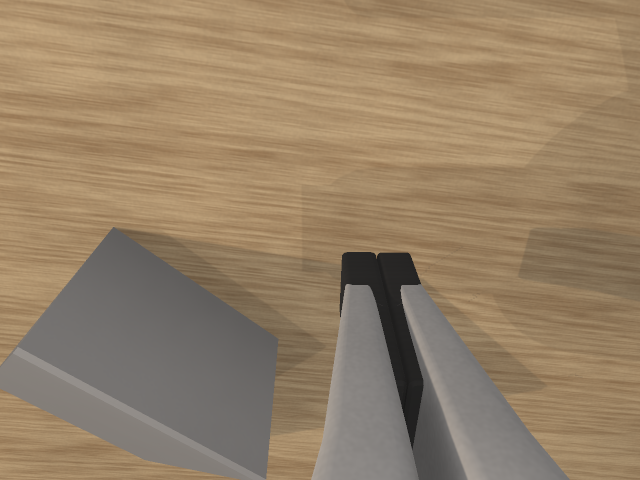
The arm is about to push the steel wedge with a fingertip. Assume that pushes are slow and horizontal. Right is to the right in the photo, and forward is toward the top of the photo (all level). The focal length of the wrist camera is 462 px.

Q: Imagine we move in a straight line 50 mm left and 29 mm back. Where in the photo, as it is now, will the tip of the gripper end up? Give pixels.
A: [158, 383]

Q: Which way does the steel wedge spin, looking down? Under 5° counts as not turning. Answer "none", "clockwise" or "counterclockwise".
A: none

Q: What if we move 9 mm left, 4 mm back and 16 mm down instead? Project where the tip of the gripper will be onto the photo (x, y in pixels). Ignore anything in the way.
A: [327, 257]

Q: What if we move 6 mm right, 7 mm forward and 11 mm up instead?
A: [415, 286]

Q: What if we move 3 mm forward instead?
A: [374, 270]

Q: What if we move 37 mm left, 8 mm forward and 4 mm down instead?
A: [195, 243]
